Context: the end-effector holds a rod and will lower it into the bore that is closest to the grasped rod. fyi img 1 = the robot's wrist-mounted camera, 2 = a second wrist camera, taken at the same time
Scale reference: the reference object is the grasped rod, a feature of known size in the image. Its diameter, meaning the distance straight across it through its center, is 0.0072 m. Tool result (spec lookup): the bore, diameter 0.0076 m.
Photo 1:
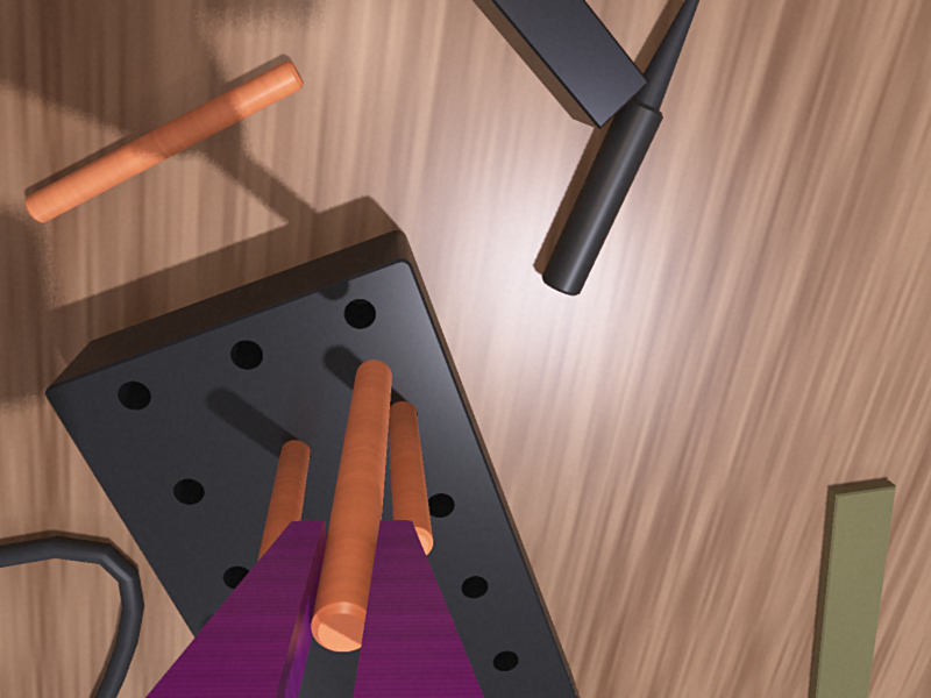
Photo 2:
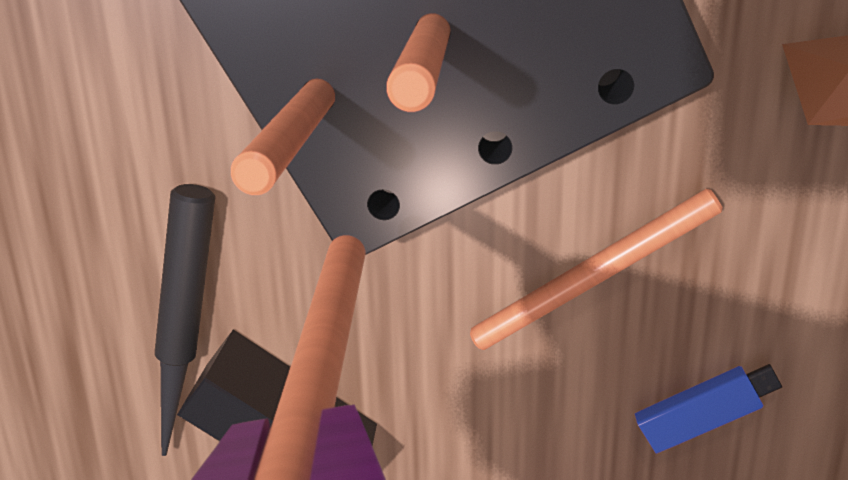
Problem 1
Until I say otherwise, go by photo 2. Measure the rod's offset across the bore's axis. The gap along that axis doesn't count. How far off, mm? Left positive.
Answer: 3.9 mm
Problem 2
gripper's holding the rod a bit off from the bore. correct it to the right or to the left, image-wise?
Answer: to the right
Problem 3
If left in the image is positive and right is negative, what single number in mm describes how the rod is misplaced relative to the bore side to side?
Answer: +3.9 mm
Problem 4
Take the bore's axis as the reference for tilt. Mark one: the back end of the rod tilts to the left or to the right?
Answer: right
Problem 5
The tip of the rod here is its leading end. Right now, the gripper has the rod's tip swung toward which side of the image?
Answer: Left
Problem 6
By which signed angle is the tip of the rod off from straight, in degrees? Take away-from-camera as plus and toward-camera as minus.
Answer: +2°
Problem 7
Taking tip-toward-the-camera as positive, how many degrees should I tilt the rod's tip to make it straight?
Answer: 2 degrees
